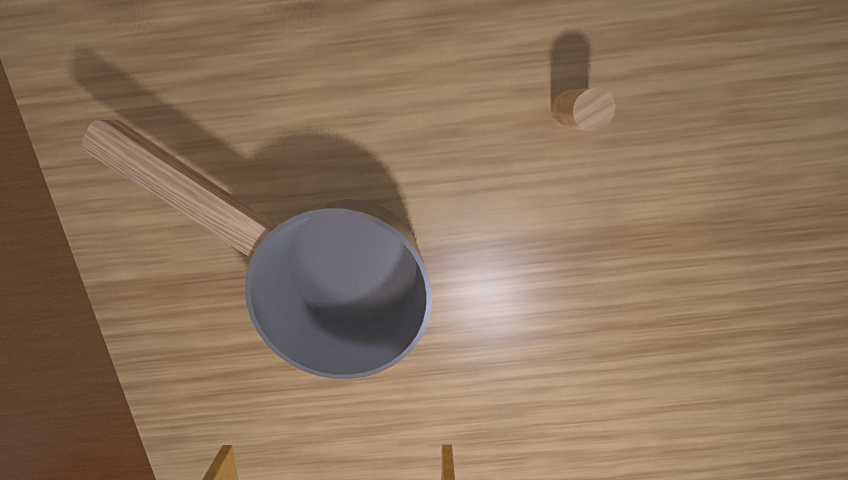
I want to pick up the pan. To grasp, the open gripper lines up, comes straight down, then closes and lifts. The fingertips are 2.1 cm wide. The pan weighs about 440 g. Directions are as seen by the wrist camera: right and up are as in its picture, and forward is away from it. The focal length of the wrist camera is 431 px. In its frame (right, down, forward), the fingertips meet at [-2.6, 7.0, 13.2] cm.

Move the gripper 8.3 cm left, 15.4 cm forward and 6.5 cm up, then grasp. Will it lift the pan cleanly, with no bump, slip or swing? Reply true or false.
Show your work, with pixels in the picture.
Open fingertips: [213, 248] and [307, 248]
Their height above the table: 3.9 cm
Way in: clear.
The fingers overlap it by 2.1 cm from their tips.
Width at the pads: 1.4 cm
Once gripped, the pads press on it about 15° from head-on.
Weight: about 440 g
Center of mass: [338, 271], 5.1 cm horizontally from the middle of where it's gripped
That's more twist than the pads can resist.
Answer: false

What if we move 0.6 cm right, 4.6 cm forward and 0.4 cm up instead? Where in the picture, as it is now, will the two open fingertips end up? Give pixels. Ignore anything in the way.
[301, 401] and [451, 401]
